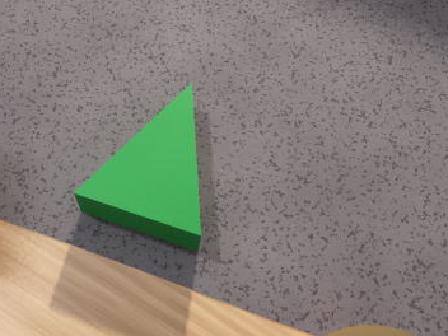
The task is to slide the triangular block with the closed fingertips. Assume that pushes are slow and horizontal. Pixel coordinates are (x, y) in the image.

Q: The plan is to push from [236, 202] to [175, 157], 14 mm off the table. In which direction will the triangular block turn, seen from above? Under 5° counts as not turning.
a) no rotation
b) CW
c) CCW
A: c
